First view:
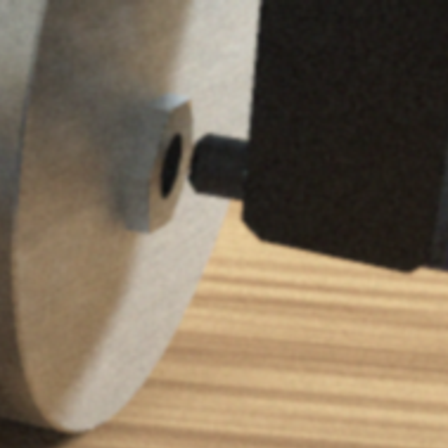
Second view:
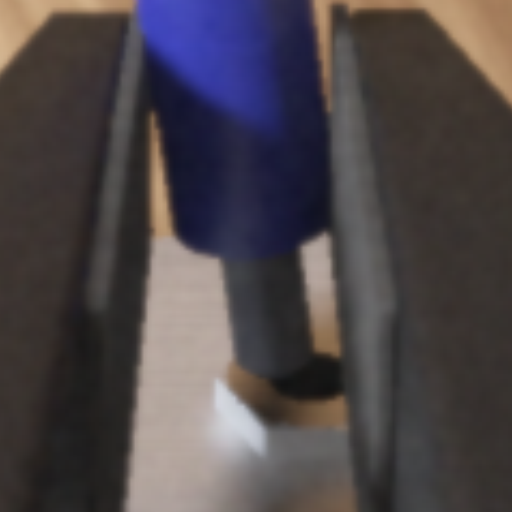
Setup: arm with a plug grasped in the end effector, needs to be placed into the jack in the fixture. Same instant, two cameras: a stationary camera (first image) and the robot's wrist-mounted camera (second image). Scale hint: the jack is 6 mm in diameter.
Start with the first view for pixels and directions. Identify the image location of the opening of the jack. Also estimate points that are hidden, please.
[170, 165]

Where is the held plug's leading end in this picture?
[192, 161]

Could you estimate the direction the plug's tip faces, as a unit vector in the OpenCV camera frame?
[-0.94, -0.21, 0.26]

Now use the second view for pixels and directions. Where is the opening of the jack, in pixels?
[311, 376]

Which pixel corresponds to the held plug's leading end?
[275, 362]

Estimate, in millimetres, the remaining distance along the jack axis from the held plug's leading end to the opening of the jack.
1.2 mm

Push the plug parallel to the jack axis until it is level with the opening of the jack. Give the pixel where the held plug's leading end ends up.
[275, 378]

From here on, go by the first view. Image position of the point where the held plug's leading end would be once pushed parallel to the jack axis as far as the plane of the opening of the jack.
[179, 158]

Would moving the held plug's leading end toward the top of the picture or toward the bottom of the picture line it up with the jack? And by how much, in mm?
down, 0.8 mm

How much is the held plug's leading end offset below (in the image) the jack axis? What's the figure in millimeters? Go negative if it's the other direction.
-0.8

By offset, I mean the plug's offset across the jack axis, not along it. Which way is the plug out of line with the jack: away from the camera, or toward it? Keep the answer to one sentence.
It is out of line away from the camera.

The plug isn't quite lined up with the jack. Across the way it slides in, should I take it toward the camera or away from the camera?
toward

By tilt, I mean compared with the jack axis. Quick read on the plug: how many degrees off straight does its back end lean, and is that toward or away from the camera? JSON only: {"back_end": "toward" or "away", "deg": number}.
{"back_end": "away", "deg": 7}

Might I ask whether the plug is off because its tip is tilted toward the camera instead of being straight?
Yes
